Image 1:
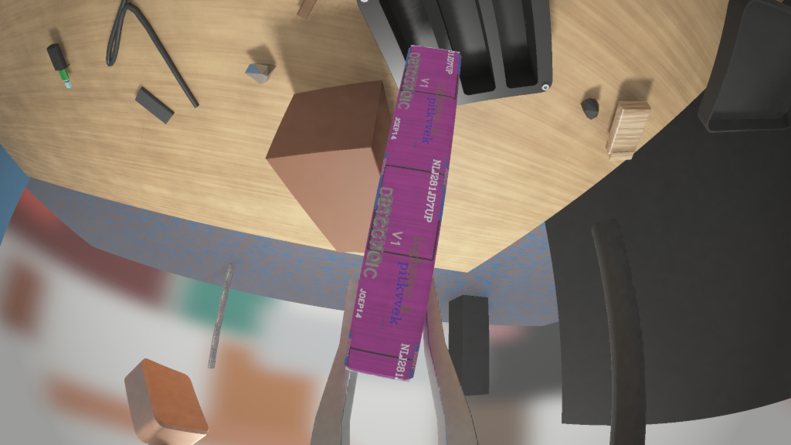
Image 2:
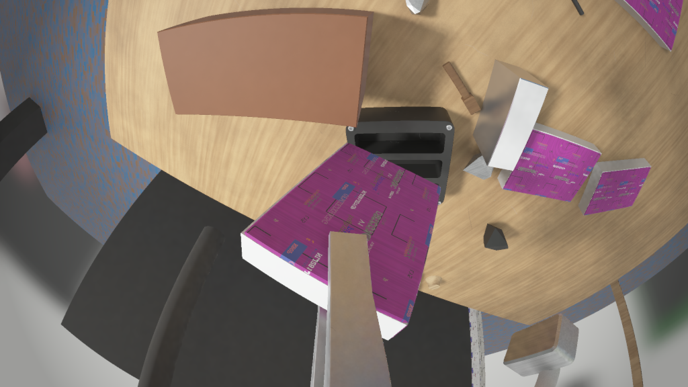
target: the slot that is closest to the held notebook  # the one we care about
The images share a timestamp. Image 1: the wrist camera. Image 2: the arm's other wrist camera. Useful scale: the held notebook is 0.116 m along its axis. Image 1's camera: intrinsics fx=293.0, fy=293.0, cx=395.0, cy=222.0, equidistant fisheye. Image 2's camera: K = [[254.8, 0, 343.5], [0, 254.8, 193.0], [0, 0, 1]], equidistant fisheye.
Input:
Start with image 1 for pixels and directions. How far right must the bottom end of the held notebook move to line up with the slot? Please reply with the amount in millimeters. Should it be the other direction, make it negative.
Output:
-4
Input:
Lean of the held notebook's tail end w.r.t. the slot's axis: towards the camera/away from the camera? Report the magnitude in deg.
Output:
Away, 17°
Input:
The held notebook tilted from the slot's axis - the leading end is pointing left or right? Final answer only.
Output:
Right
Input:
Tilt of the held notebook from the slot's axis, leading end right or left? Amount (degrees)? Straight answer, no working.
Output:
Right, 8°
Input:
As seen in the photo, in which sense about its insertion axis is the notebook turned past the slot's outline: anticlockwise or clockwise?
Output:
clockwise
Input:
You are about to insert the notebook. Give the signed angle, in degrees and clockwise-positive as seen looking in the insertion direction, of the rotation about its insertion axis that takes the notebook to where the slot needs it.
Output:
-21°
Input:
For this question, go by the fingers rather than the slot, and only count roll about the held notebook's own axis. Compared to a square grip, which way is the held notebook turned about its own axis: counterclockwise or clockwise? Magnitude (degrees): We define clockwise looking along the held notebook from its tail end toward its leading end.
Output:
Counterclockwise, 3°
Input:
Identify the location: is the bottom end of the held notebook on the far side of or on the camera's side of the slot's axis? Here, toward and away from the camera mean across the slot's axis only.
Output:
Far side
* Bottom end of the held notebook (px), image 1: (429, 102)
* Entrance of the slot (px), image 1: (420, 51)
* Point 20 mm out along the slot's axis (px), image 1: (420, 67)
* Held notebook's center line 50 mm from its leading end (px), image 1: (413, 196)
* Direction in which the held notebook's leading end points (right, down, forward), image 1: [0.18, -0.96, 0.19]
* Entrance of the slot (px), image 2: (400, 143)
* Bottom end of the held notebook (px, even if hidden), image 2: (389, 174)
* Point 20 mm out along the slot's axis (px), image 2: (400, 156)
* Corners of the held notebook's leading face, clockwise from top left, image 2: (347, 142), (441, 187), (430, 206), (341, 162)
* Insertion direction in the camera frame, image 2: [0.15, -0.68, 0.71]
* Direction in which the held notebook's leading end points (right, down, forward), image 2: [0.40, -0.49, 0.78]
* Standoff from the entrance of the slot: 41 mm
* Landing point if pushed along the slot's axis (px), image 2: (390, 145)
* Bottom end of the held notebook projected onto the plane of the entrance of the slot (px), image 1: (427, 62)
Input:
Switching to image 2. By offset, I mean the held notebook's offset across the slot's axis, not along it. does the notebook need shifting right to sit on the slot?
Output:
yes
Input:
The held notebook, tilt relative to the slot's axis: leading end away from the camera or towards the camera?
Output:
Away
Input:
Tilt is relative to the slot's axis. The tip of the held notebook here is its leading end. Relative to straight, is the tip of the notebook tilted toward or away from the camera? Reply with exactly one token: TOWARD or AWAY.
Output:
AWAY
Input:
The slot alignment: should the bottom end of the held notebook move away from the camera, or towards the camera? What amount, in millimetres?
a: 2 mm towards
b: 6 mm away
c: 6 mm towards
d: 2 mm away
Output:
a
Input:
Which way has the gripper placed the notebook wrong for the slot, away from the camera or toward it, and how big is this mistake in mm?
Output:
Away from the camera, 2 mm.
